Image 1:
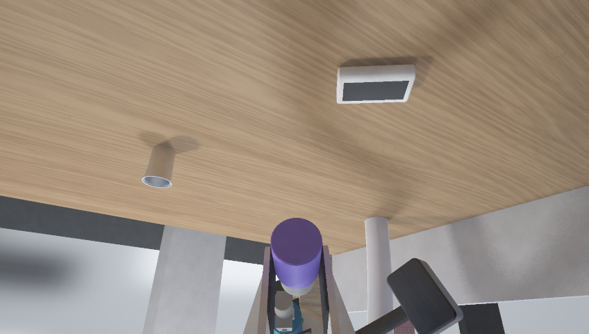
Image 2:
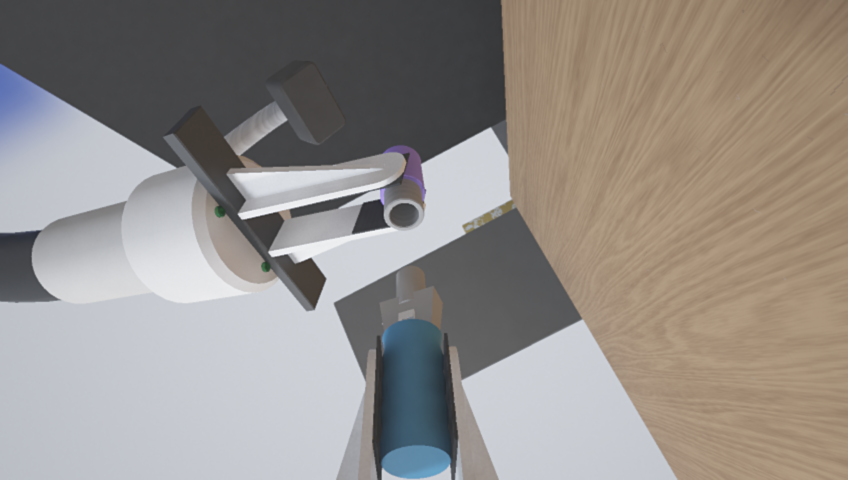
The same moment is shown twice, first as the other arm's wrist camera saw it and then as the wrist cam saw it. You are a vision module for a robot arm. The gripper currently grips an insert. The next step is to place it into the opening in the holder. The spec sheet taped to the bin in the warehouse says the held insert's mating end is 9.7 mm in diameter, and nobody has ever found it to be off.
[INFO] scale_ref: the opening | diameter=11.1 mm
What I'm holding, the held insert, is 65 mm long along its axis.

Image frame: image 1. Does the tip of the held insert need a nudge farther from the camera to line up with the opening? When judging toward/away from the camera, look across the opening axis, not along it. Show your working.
Image 1: tip at (282, 300), opening at (297, 278)
Image 2: tip at (410, 275), opening at (404, 215)
Let g be the gap along the axis, d the offset away from image 1's camera, and s the offset to the right in image 1
s ≈ -7.9 mm
In image 1 it looks 9.9 mm out along the axis: 0.33 g - 0.94 d - 0.07 s = 9.9
In image 2 it looks 20.7 mm out along the axis: 0.59 g - 0.19 d - 0.78 s = 20.7
Solving: g = 24.2 mm, d = -1.5 mm
Answer: yes

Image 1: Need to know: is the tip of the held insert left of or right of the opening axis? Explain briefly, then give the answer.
Tip at (282, 300), opening at (297, 278)
Gap along the axis ≈ 24.0 mm
Pushed straight in, it lands at (279, 284)
Its miss has a component of 18.2 px left
Scale that way ≈ 2.3 px/mm
Offset = 18.2 / 2.3 = 7.9 mm
Answer: left

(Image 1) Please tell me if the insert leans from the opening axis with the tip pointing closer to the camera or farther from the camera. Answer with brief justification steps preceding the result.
Tip at (282, 300)
50 mm back along its center line: (287, 327)
If it were straight, that would be at (286, 325)
The difference has a component of 3.0 px closer to the camera
At about 1.78 px/mm, that's 3.0 / 1.78 = 1.7 mm
Its tail end leans asin(1.7 / 50) = 2° that way, so its tip points farther from the camera
Answer: farther

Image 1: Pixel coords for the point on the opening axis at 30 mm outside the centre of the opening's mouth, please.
(298, 299)

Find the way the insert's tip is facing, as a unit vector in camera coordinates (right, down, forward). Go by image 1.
[-0.04, -0.64, -0.77]

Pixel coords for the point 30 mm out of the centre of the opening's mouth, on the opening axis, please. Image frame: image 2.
(408, 270)

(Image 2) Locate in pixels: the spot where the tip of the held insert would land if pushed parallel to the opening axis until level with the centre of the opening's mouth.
(406, 232)

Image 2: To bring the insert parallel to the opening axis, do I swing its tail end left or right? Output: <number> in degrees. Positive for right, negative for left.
2

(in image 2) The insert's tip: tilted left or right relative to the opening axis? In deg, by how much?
2° right
